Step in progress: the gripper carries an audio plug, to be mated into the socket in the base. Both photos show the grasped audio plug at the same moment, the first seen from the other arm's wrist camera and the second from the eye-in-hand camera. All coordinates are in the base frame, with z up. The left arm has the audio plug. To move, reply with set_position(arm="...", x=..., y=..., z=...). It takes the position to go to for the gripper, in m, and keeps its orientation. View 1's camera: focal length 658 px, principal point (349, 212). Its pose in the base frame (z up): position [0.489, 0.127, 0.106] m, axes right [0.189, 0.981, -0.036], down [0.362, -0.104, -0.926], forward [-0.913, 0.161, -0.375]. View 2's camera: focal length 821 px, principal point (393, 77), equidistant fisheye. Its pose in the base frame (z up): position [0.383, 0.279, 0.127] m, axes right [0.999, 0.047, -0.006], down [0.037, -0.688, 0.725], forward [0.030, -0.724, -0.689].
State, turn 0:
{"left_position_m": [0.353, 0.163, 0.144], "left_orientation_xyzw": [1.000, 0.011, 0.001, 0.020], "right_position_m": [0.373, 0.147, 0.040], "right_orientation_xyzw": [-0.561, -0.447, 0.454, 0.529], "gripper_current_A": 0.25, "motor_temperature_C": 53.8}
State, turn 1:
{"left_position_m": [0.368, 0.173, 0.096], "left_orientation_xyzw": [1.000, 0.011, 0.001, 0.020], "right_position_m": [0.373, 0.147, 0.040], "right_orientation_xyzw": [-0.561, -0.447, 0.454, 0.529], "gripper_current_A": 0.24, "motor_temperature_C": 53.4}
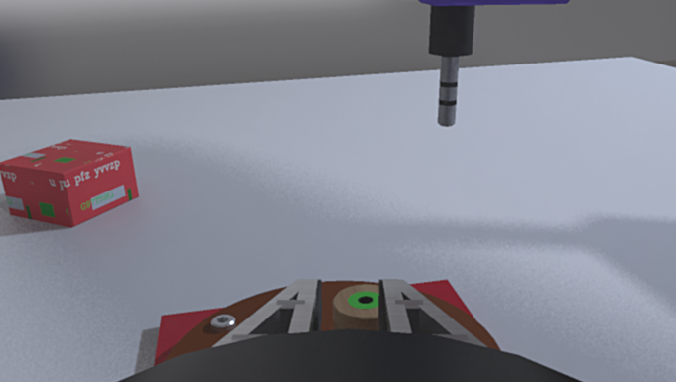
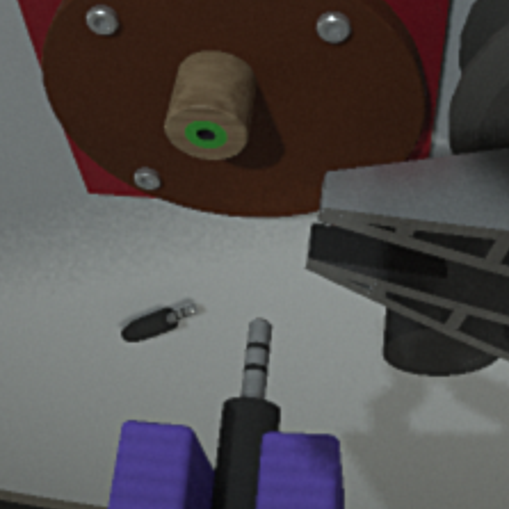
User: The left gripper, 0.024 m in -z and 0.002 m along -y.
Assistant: set_position(arm="left", x=0.368, y=0.171, z=0.072)
